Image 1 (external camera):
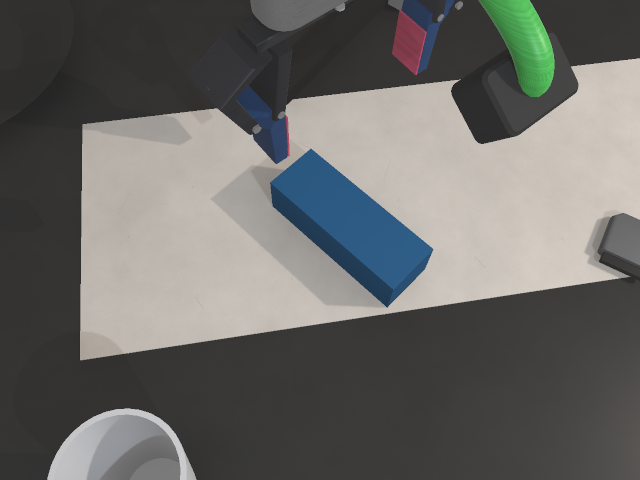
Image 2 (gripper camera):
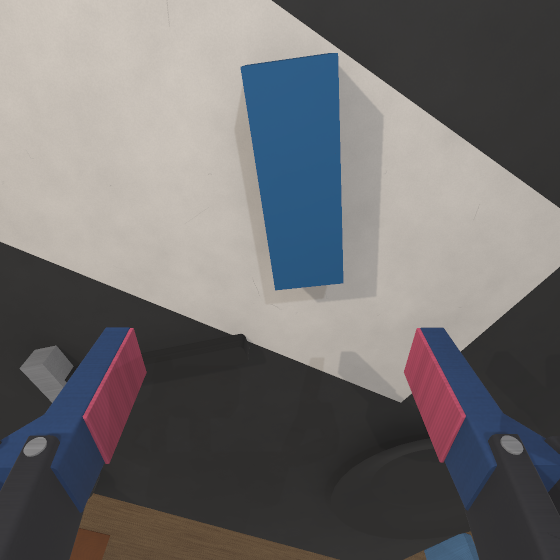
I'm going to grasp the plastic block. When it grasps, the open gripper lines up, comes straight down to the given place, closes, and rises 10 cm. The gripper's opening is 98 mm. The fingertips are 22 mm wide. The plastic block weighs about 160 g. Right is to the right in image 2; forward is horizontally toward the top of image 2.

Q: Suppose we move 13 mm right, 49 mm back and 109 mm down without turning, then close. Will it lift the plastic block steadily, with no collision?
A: No.

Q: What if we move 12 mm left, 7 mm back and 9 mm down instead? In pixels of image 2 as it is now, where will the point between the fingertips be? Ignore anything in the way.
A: (245, 346)

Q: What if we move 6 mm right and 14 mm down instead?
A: (291, 325)
